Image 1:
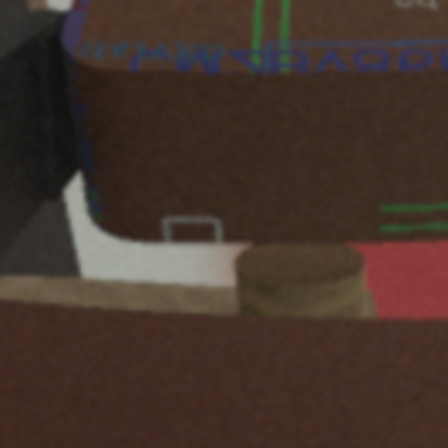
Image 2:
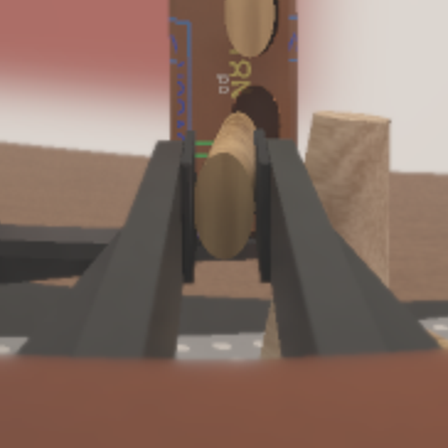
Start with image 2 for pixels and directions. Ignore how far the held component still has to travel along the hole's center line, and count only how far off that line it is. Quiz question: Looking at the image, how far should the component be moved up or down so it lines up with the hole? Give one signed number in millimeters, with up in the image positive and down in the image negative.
+4 mm

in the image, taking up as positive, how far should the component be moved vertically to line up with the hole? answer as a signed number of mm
+4 mm

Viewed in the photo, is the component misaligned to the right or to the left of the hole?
Left
